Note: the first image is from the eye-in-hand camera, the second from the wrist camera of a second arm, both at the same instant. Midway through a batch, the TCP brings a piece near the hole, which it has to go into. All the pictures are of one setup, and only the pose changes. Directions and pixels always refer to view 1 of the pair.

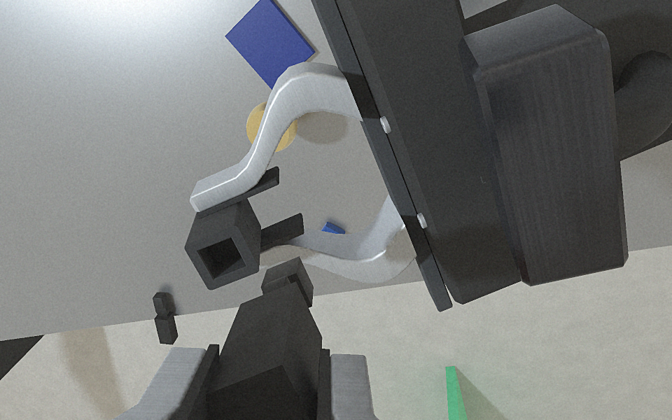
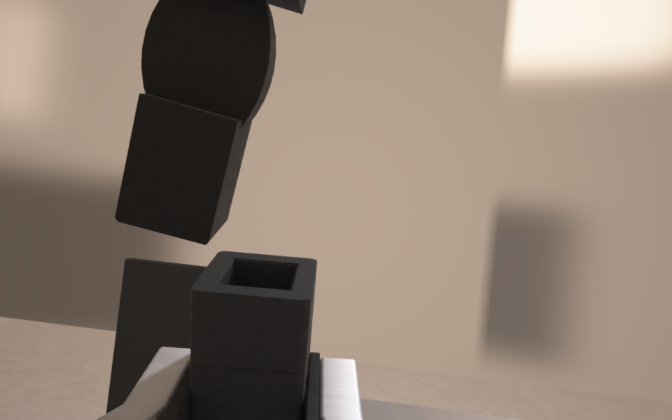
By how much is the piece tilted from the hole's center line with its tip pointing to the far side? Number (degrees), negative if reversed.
9.0
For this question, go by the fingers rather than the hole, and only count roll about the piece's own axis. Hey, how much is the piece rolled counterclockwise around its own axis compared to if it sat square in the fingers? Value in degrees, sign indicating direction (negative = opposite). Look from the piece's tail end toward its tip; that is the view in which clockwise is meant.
26.0
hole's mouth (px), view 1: (222, 258)
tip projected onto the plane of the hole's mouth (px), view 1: (288, 255)
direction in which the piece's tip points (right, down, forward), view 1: [-0.01, -0.23, 0.97]

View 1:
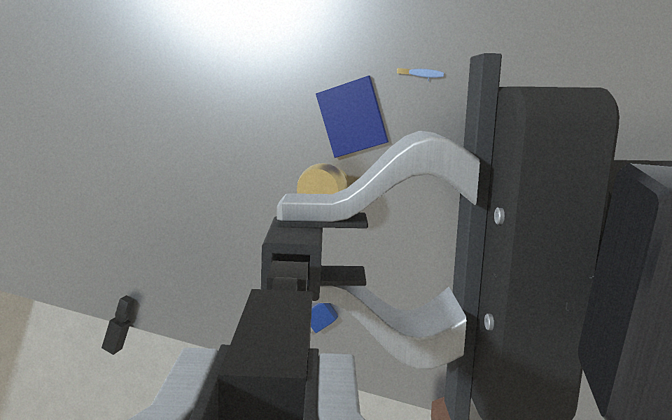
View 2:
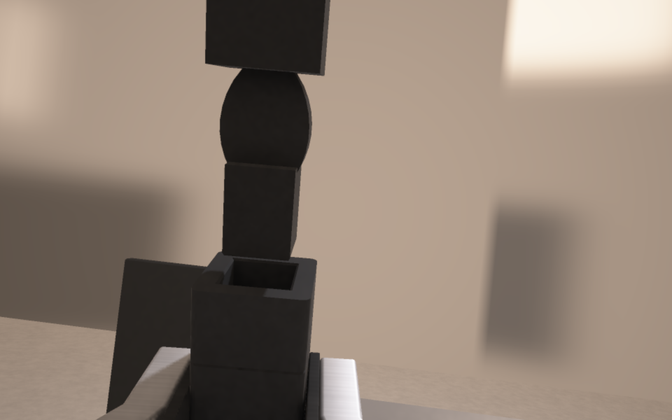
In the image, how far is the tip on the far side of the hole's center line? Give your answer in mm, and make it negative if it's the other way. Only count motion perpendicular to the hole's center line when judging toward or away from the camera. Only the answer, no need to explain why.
0
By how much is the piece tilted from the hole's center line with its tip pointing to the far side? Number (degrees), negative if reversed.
0.0
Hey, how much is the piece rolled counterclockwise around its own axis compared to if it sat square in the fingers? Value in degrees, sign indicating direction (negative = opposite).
0.0
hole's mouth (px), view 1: (291, 272)
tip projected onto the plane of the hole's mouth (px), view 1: (291, 272)
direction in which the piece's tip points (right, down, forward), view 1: [-0.01, -0.23, 0.97]

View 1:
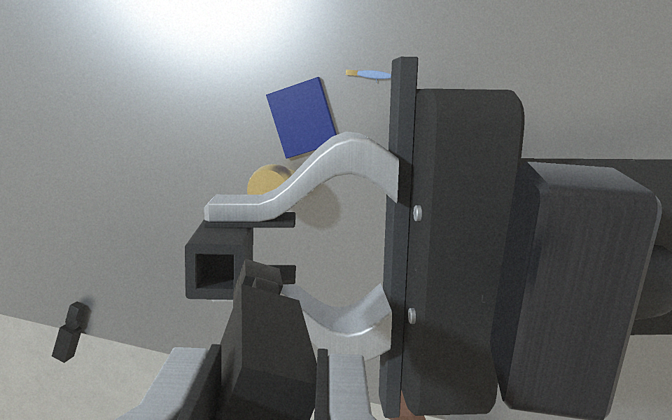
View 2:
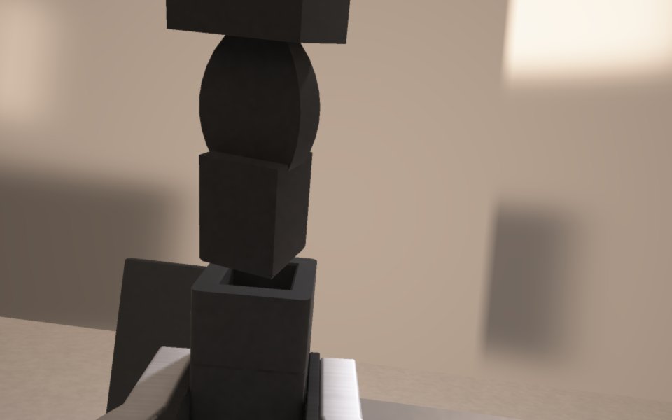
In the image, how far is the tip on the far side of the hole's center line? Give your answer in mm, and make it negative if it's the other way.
-5
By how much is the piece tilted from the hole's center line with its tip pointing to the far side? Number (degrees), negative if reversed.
2.1
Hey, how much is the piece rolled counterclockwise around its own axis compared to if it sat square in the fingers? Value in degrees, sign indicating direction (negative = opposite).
-17.9
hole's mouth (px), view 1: (215, 272)
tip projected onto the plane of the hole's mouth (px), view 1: (258, 269)
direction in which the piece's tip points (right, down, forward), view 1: [-0.18, -0.23, 0.96]

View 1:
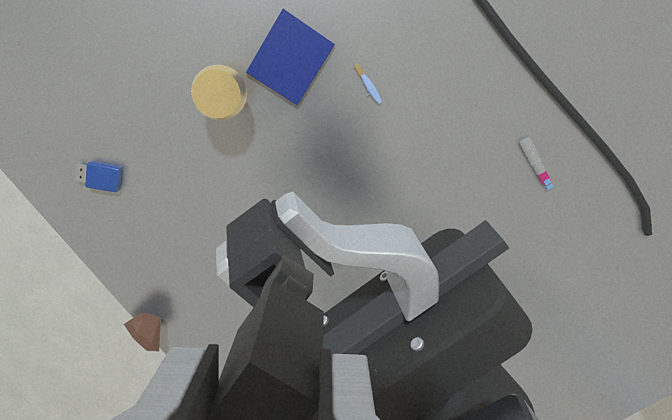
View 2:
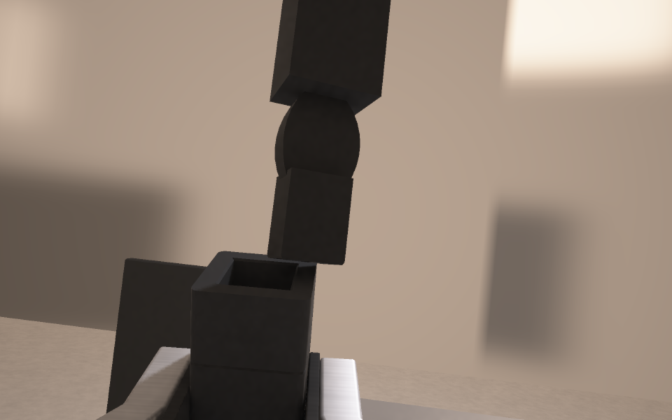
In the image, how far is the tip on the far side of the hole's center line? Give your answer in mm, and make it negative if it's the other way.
-4
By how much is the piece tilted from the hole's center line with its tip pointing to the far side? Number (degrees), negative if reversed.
19.4
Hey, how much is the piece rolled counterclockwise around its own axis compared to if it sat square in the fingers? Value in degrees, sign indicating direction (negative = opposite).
-31.5
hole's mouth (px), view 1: (270, 286)
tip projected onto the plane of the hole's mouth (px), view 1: (288, 272)
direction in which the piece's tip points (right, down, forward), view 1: [-0.01, -0.23, 0.97]
